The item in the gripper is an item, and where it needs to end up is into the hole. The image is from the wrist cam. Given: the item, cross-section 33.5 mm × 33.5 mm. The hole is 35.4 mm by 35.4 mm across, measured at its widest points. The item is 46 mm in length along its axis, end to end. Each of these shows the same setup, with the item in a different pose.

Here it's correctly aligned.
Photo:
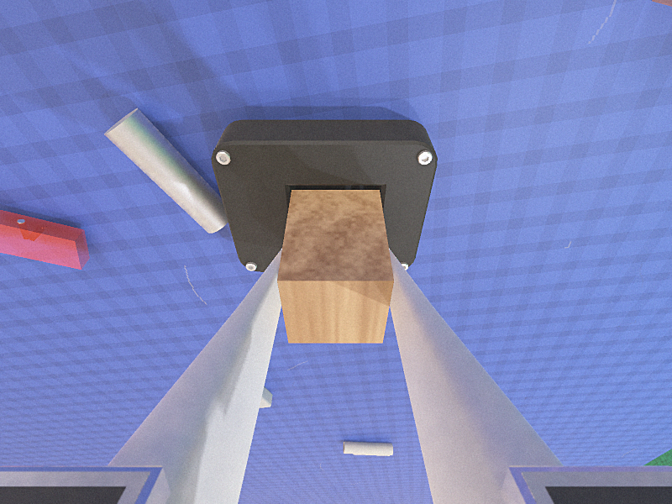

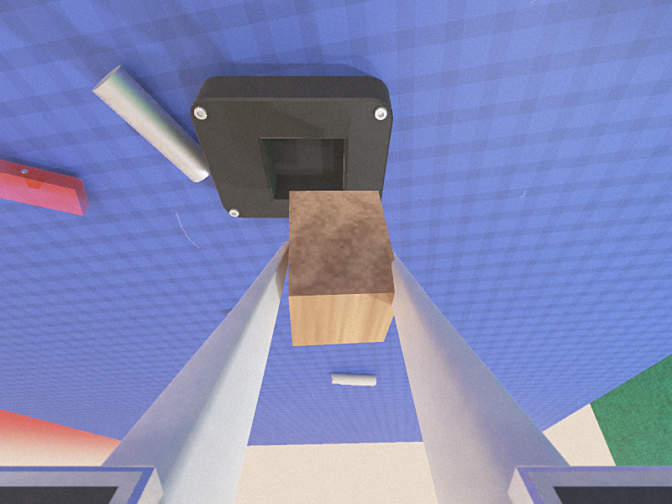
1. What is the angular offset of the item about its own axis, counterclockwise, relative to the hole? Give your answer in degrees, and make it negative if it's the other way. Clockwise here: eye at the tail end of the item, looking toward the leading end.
-4
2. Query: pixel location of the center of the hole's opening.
x=306, y=173

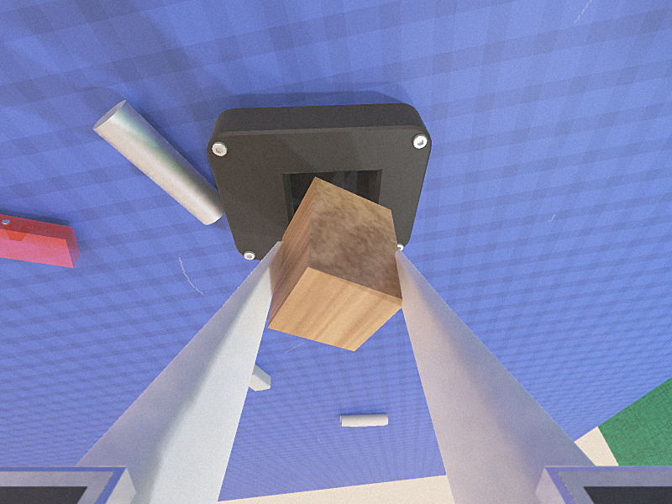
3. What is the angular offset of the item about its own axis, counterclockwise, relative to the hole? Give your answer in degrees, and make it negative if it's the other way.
-27
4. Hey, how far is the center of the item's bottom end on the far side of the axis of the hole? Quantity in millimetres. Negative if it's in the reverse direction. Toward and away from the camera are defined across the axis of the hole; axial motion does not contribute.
2.6
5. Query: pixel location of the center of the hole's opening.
x=332, y=209

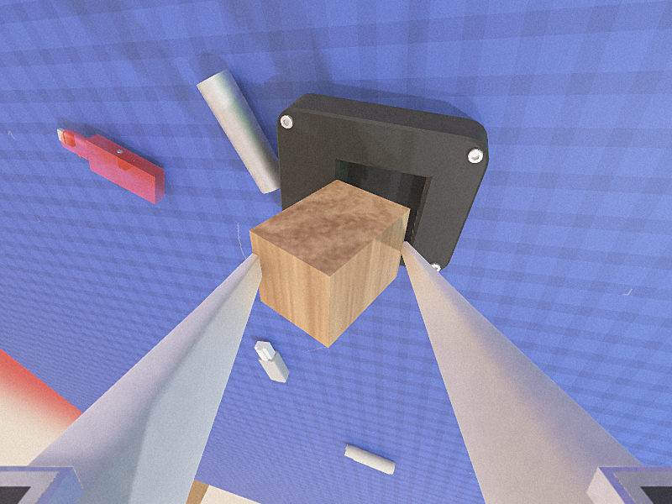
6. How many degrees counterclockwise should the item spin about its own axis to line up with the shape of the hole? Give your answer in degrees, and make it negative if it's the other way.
-3
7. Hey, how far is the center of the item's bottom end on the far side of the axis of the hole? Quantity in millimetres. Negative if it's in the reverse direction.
3.7
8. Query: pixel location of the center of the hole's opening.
x=376, y=207

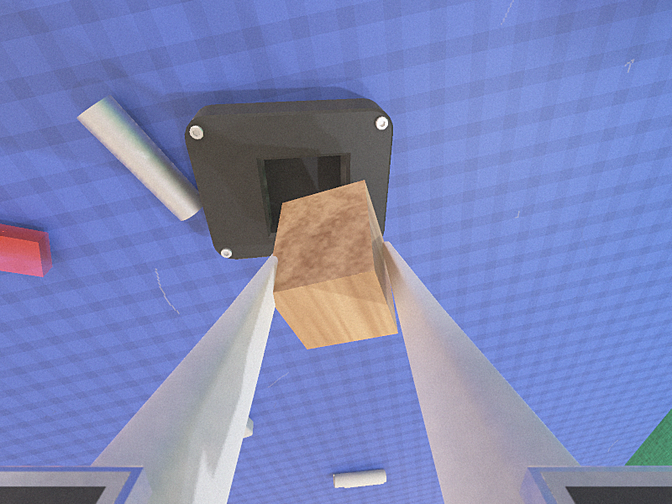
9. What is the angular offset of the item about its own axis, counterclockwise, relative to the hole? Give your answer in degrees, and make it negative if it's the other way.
18
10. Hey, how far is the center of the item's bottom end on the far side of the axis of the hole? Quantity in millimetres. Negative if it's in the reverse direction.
6.6
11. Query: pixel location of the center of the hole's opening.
x=306, y=197

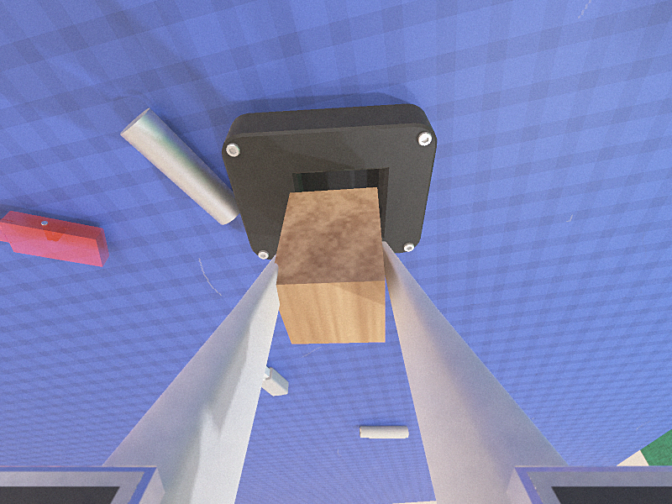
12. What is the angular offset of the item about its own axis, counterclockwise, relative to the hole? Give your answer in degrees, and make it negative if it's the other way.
3
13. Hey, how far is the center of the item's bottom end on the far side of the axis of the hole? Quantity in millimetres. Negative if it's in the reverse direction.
0.3
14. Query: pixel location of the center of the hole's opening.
x=342, y=208

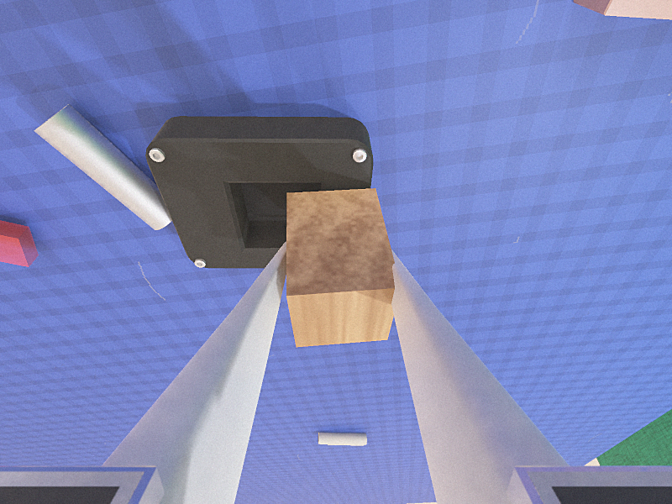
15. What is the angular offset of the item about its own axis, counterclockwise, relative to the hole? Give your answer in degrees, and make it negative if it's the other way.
1
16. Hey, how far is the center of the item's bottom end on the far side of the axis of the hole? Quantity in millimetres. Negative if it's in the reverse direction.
-2.8
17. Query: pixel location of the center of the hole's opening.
x=279, y=220

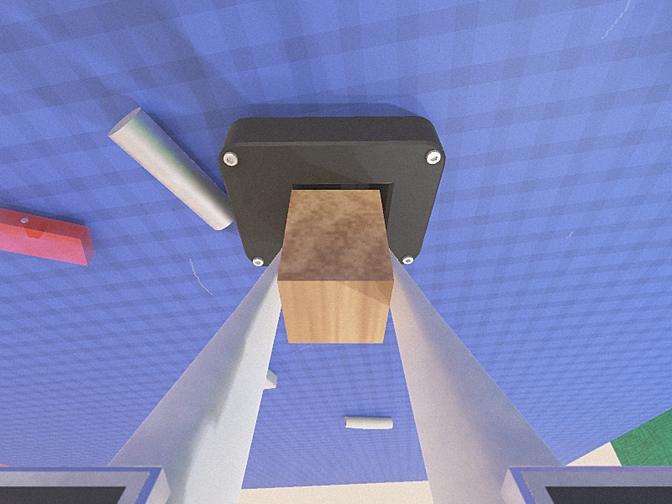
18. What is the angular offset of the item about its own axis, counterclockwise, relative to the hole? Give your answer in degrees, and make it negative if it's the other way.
0
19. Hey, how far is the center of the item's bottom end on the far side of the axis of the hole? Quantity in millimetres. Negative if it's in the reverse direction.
0.2
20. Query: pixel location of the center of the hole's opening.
x=342, y=220
